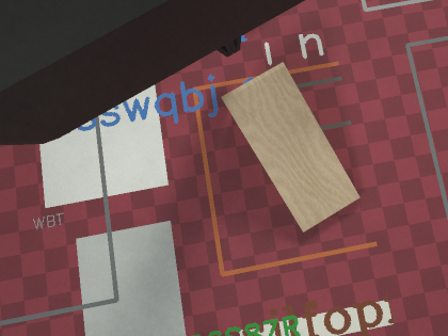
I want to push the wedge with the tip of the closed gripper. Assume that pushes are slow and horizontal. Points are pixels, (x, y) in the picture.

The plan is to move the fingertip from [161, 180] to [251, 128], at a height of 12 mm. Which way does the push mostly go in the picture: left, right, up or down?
right

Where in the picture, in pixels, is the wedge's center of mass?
[284, 136]

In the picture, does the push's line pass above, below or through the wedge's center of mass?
Above it

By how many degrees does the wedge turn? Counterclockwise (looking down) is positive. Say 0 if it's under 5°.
-12
